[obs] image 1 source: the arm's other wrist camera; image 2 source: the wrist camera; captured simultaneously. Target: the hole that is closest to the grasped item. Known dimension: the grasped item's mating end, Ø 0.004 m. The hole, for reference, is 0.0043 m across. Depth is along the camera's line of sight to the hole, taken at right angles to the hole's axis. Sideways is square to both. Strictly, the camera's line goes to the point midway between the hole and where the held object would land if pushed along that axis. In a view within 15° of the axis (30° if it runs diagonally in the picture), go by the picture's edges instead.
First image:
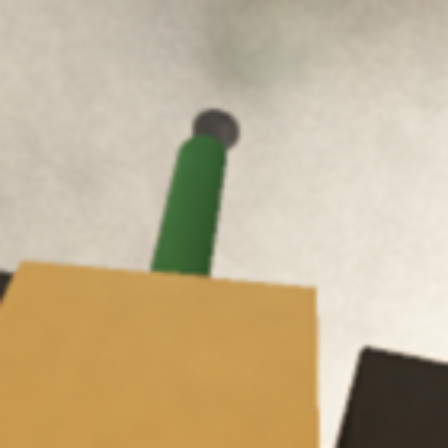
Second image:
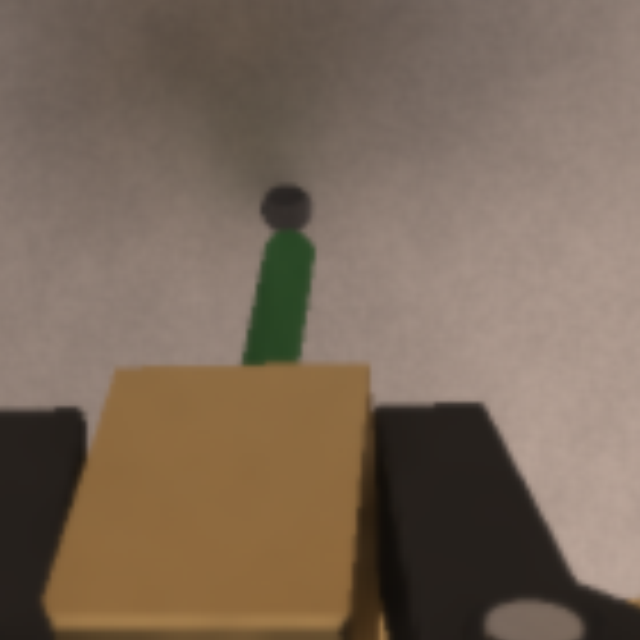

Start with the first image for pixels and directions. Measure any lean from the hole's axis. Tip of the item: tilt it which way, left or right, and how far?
5° to the right

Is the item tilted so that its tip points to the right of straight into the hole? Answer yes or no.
no

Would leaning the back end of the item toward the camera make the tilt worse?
Yes

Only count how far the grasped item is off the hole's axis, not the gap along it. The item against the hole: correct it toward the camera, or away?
away

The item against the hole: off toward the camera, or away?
toward the camera
